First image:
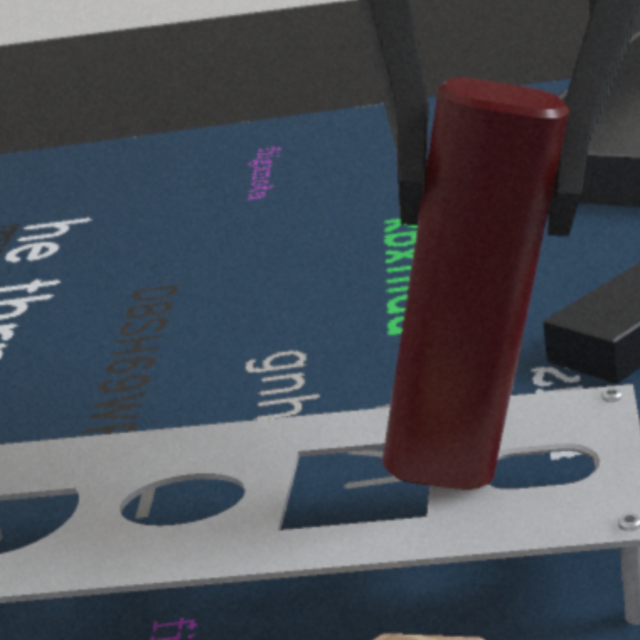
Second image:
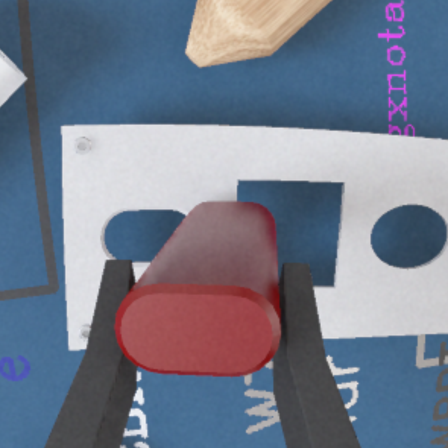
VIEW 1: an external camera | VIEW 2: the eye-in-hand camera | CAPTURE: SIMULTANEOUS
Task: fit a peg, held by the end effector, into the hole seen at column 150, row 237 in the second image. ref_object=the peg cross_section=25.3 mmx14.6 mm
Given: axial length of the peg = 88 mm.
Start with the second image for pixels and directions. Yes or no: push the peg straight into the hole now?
No. Swing the peg's rear end 16.0° right, pivoting on its tip. Move the peg 22 mm left and 3 mm down in the image. Then slide it straight in.
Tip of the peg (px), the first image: (437, 470)
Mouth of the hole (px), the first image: (538, 465)
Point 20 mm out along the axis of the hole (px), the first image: (529, 388)
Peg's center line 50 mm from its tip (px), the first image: (473, 270)
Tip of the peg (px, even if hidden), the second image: (230, 226)
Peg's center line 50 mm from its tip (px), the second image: (216, 270)
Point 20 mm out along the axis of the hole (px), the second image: (158, 254)
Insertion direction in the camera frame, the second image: [-0.18, -0.37, 0.91]
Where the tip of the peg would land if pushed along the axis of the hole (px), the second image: (228, 224)
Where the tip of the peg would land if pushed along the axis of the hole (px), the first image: (439, 483)
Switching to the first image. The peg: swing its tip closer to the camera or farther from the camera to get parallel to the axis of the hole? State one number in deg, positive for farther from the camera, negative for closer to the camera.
-2.6
